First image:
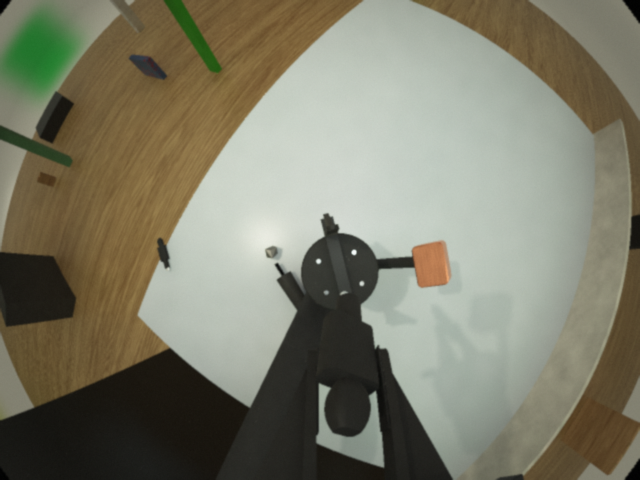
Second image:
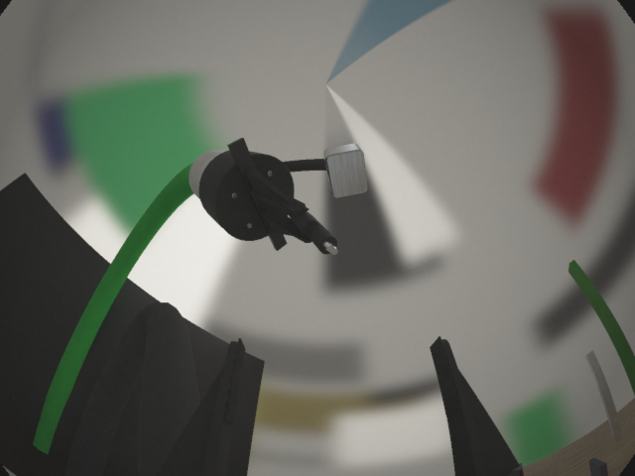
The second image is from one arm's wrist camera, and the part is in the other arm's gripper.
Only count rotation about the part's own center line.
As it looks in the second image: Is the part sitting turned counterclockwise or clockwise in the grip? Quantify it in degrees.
28° counterclockwise
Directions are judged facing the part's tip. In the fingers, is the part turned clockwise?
no
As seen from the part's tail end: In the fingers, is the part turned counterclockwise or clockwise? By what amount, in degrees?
28° clockwise
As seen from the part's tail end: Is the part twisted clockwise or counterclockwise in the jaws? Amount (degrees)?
28° clockwise
